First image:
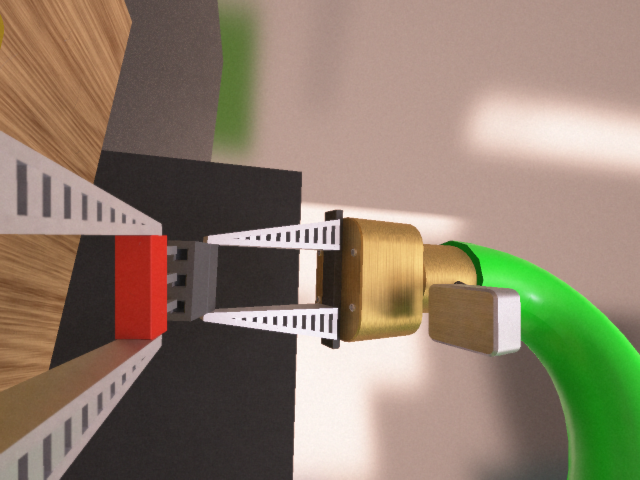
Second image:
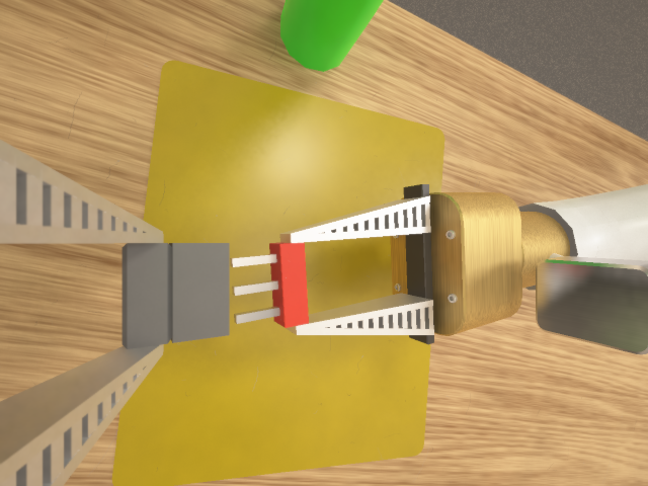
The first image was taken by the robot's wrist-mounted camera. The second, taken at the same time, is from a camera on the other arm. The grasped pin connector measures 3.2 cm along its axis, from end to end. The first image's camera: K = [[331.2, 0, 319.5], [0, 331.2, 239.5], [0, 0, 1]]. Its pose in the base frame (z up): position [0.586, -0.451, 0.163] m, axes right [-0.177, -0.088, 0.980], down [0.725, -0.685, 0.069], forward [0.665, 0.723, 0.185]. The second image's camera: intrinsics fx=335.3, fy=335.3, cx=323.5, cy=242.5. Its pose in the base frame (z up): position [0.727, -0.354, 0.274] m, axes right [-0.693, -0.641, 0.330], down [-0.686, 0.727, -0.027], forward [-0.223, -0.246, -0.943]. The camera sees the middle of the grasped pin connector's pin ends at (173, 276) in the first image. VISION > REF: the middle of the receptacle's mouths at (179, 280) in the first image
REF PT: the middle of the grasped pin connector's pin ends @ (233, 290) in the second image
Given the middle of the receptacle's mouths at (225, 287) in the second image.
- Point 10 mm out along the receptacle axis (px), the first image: (169, 281)
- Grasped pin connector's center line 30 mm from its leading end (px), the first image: (135, 286)
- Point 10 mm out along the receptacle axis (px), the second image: (248, 285)
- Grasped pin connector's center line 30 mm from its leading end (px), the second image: (297, 281)
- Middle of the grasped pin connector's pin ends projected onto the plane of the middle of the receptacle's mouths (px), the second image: (224, 291)
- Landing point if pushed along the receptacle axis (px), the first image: (176, 276)
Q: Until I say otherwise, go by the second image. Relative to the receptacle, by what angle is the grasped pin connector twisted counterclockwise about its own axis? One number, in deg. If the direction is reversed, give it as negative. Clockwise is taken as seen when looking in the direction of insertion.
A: 1
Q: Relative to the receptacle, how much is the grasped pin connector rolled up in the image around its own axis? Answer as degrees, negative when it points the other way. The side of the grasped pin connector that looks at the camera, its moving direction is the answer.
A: -1
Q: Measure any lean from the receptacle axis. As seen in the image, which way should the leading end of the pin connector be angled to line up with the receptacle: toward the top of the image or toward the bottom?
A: top
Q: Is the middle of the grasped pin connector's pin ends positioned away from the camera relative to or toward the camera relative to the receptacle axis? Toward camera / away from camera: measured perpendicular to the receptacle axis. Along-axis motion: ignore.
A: Away
